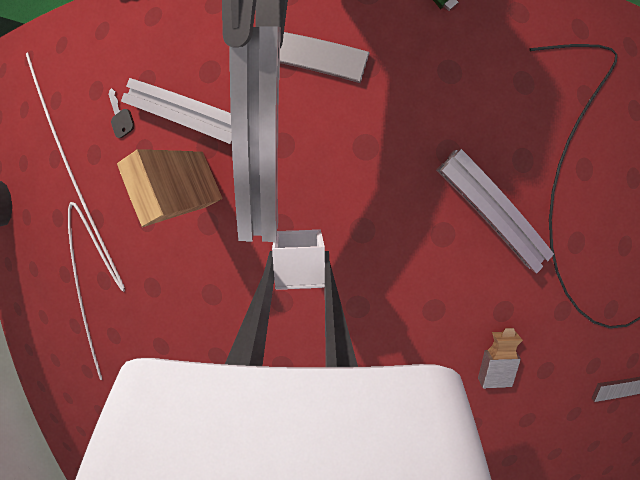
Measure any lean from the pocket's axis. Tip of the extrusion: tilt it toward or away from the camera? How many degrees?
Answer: Toward, 13°
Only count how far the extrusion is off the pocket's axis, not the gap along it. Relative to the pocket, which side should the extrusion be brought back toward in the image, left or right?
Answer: Right
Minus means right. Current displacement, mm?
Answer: 20.9 mm
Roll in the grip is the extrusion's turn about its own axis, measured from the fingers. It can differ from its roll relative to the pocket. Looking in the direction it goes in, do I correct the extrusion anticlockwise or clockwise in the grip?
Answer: clockwise
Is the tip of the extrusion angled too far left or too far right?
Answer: Too far left
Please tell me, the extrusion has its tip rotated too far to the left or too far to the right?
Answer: Too far to the left.
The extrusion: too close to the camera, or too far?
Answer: Too far
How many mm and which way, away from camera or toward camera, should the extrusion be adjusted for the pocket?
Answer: 6.2 mm toward the camera.
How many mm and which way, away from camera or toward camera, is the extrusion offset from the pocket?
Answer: 6.2 mm away from the camera.
